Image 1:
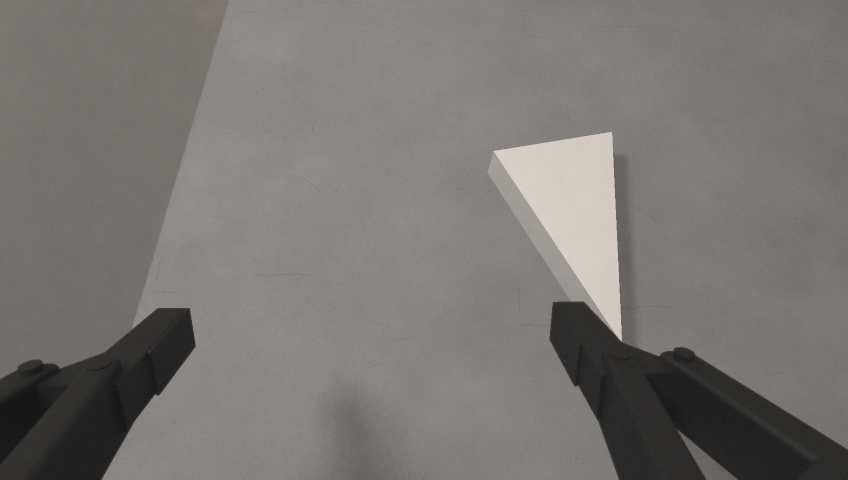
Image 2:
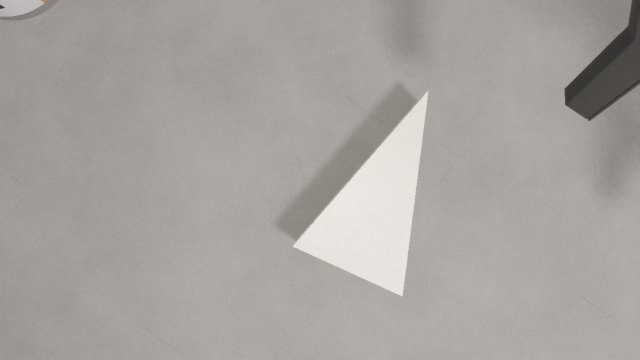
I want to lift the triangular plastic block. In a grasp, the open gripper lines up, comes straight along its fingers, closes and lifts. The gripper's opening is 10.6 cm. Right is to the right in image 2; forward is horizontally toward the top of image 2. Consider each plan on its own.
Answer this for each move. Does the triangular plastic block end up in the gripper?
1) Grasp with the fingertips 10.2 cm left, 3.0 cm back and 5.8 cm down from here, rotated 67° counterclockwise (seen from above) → No.
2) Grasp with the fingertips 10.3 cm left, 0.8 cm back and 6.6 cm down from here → Yes.
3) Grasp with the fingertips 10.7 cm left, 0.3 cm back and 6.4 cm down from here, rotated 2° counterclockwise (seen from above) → Yes.
